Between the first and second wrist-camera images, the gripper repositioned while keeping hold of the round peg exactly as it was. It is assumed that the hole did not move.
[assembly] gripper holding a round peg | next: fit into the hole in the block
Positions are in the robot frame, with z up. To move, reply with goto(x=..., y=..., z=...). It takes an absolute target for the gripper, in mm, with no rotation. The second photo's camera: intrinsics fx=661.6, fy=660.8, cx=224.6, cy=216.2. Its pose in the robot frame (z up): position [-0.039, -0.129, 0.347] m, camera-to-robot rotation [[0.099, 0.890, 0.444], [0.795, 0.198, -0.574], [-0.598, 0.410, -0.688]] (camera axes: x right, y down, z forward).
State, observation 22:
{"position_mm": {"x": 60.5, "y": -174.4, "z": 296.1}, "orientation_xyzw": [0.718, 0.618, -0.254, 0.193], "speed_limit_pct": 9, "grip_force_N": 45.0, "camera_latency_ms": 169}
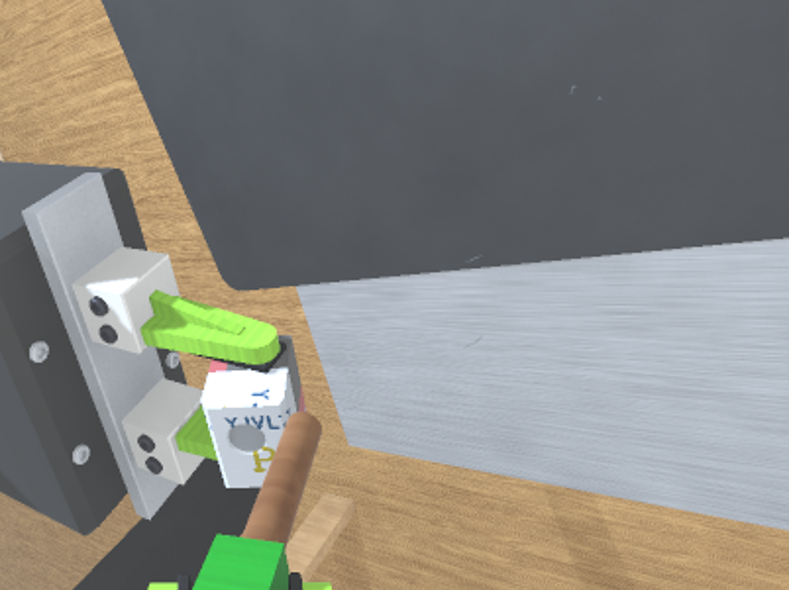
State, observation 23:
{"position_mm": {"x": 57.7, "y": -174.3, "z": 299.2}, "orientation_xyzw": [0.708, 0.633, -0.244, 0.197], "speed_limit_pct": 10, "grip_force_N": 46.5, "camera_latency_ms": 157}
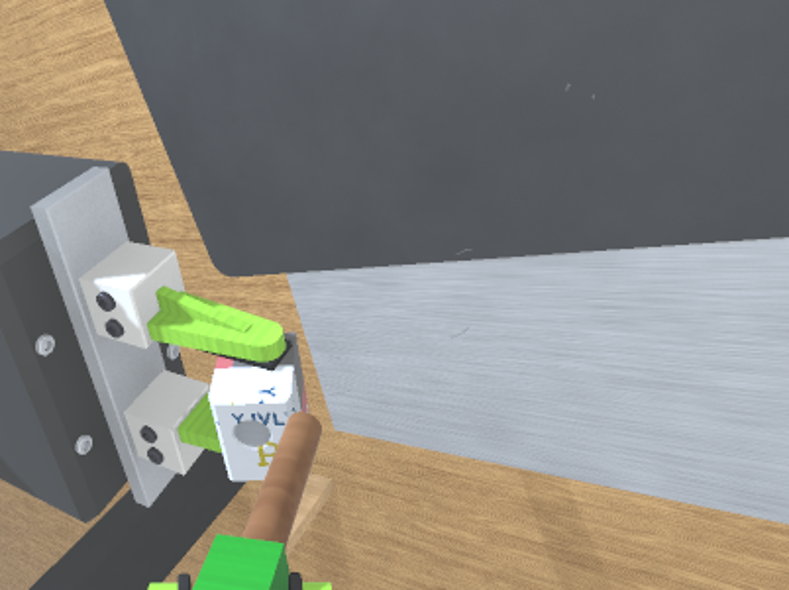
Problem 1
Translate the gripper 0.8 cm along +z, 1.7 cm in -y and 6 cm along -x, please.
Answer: goto(x=-2.3, y=-191.3, z=307.2)

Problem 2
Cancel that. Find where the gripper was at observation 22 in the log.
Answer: {"x": 60.5, "y": -174.4, "z": 296.1}

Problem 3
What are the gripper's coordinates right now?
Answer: {"x": 57.7, "y": -174.3, "z": 299.2}
